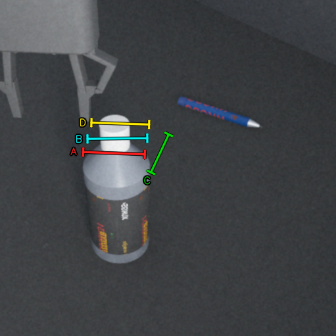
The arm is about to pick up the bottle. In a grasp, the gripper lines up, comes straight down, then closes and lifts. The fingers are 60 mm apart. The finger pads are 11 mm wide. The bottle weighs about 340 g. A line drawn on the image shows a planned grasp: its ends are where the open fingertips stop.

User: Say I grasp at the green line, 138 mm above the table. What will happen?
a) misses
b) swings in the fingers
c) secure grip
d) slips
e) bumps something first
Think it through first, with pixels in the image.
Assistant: Open fingertips: (150, 172) and (168, 134)
Way in: clear.
Between the pads: nothing. They close 21 mm to the side of it.
Answer: a
